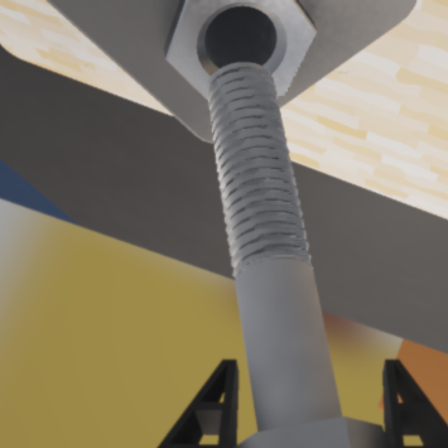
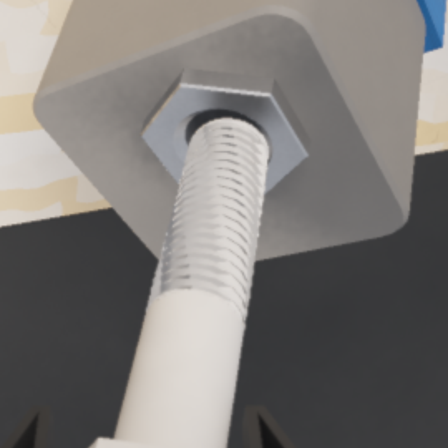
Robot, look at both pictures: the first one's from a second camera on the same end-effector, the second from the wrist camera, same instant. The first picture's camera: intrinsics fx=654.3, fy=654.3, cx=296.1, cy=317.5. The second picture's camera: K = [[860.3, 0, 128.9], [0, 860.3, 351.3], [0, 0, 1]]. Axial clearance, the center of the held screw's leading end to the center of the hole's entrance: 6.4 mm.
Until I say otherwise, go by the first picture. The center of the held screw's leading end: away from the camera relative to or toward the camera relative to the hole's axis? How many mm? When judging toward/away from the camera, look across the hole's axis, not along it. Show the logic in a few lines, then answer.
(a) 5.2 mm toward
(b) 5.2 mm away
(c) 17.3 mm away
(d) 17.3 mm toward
The first picture: tip at (240, 86), hole at (242, 46)
The second picture: tip at (228, 152), hole at (222, 146)
Let g be the gap along the axis, d the offset away from the first picture's camera, and s the offset to the right in the first picture
s ≈ -2.8 mm
In the first picture it looks 7.8 mm out along the axis: 0.54 g + 0.84 d + 0.01 s = 7.8
In the second picture it looks 0.8 mm out along the axis: 0.73 g - 0.67 d + 0.16 s = 0.8
Solving: g = 6.5 mm, d = 5.2 mm
=> b
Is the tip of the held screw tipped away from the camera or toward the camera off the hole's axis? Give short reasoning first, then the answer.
If it were straight, the held screw would be seen about 36° from end-on
It's seen about 48° from end-on
Its back end leans 48 - 36 = 12° away from the camera, so its tip points toward the camera
=> Toward
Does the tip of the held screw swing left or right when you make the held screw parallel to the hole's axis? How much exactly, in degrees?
Left, 4 degrees
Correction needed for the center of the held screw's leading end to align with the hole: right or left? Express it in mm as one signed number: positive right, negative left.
+2.8
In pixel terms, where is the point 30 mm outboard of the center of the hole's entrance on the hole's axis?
(266, 132)
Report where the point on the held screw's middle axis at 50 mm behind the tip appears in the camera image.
(275, 285)
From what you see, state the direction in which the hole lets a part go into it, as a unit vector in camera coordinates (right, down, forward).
[-0.20, -0.80, 0.56]
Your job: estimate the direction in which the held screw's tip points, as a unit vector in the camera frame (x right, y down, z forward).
[-0.17, -0.91, 0.38]
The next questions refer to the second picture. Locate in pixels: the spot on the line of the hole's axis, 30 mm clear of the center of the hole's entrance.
(194, 264)
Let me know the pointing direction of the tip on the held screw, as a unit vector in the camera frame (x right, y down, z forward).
[0.19, -0.72, 0.66]
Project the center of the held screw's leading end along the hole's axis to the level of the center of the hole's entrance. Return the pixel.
(234, 128)
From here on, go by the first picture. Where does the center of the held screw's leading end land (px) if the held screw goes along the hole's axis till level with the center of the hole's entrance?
(236, 69)
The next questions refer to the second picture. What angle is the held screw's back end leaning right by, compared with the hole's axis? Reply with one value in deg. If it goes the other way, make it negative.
+1
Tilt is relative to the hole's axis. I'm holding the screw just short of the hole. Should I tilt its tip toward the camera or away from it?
Toward the camera.
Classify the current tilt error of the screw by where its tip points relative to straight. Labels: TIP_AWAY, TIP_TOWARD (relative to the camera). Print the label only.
TIP_AWAY
